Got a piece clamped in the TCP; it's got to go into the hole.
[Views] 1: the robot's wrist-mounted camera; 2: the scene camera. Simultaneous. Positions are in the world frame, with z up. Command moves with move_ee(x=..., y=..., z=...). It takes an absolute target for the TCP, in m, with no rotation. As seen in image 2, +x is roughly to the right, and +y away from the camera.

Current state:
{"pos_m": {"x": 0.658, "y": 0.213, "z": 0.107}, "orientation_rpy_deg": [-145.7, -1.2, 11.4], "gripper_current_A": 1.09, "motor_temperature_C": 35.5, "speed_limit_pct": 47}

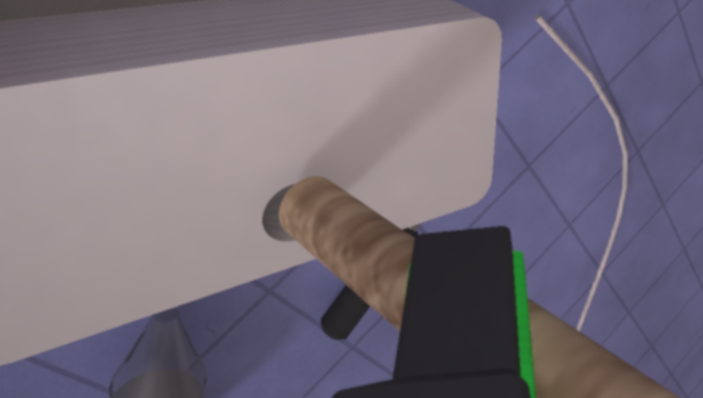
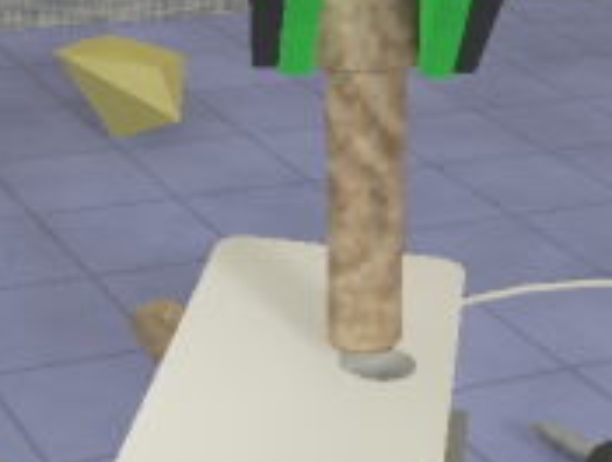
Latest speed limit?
47%

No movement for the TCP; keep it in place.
move_ee(x=0.658, y=0.213, z=0.107)
